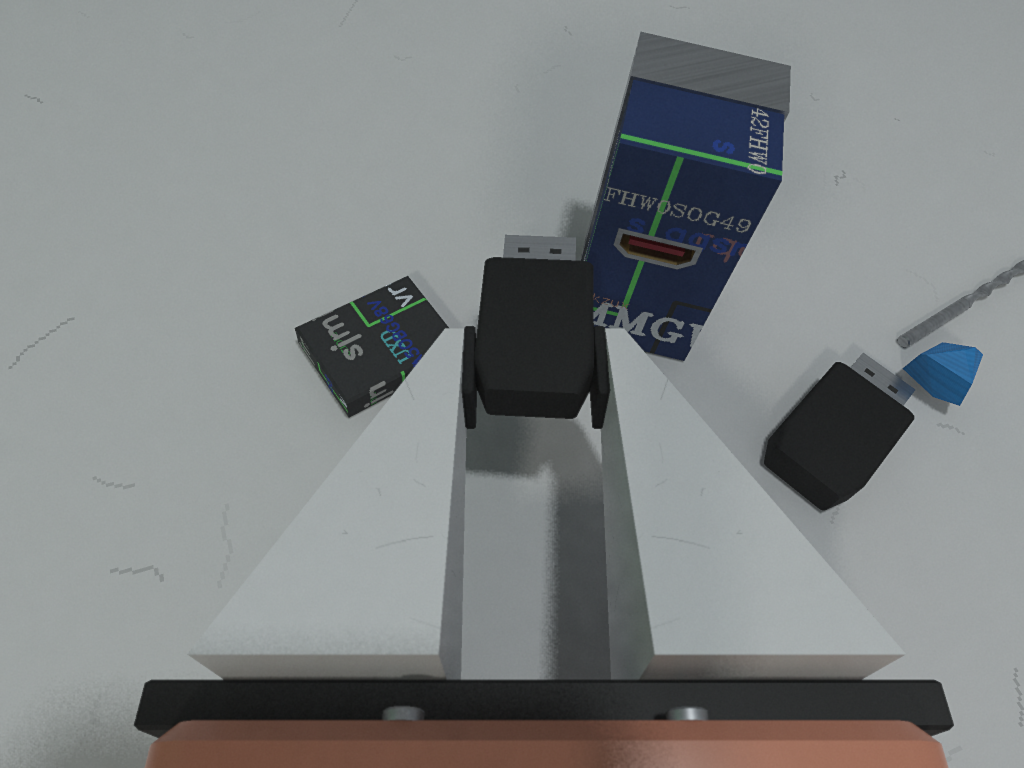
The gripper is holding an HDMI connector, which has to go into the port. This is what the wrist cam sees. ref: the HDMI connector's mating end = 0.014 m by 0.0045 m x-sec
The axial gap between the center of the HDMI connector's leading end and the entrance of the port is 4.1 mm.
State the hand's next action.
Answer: Swing the HDMI connector's tail end 9° left and 2° to the far side, pivoting on its tip. Roll it 6° clockwise, as seen from its tail end. Move the HDMI connector 22.9 mm right. Then slide it straight in.
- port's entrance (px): (655, 250)
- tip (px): (540, 243)
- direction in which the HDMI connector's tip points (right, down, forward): [0.06, -0.82, 0.57]
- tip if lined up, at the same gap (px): (653, 265)
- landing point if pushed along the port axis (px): (544, 229)
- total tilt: 9°
